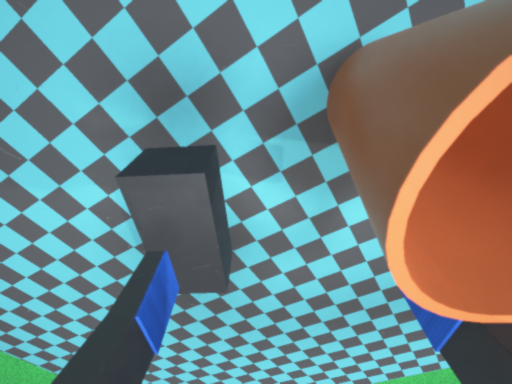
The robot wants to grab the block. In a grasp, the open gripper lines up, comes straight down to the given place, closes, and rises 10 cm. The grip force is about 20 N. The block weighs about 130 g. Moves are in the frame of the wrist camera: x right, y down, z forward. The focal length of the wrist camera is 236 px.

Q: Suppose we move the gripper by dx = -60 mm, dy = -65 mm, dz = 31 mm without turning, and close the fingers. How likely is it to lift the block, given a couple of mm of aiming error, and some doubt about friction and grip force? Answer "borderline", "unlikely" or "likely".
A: borderline

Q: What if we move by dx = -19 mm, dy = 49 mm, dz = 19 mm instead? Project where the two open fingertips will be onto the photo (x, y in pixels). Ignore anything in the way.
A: (150, 353) and (342, 351)
